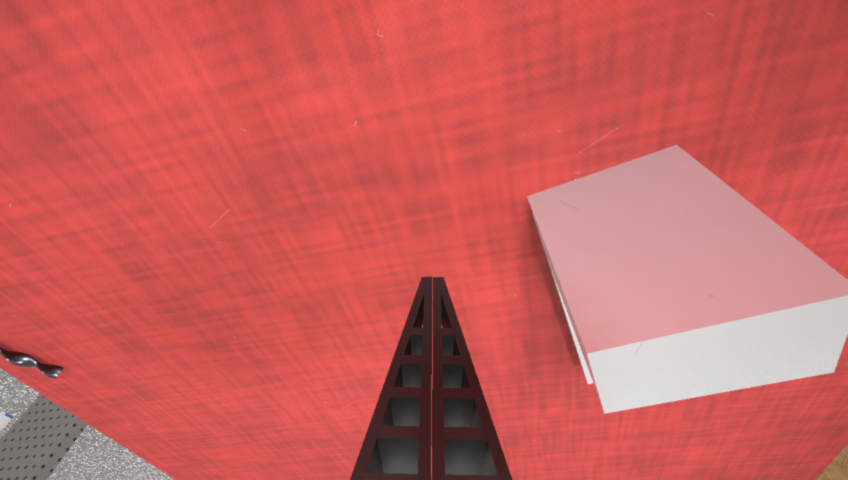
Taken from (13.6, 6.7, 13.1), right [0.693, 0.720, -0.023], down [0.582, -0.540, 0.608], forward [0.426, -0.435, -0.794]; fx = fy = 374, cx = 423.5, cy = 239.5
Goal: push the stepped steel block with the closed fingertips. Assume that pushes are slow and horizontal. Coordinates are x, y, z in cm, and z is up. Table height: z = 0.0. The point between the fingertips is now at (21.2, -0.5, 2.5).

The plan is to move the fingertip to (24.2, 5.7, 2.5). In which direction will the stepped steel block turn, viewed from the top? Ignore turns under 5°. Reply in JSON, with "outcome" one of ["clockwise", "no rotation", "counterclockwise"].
{"outcome": "clockwise"}
